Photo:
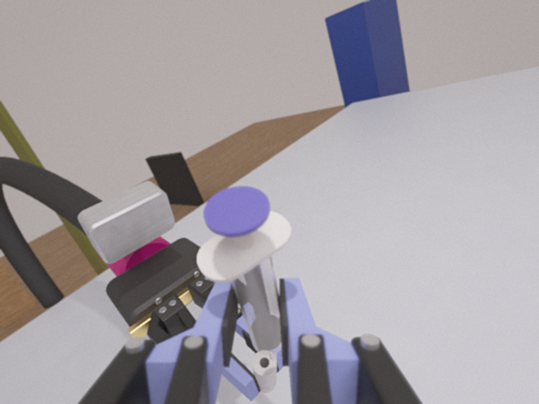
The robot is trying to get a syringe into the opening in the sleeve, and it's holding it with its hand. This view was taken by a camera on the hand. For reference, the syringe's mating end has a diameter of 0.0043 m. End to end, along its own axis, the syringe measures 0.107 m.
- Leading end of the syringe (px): (273, 357)
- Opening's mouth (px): (264, 362)
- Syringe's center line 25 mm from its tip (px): (268, 335)
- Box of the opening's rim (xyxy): [259, 357, 269, 368]
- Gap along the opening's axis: 11.1 mm
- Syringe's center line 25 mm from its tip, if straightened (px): (273, 336)
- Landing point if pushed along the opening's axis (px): (273, 364)

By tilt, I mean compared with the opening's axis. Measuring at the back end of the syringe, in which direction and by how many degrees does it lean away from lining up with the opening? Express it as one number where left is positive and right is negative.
+5°

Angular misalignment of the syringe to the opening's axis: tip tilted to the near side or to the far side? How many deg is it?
1° to the near side

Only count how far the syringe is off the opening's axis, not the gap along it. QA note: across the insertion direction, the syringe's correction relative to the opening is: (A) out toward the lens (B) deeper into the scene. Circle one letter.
B

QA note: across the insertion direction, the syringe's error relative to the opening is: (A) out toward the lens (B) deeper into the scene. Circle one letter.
A
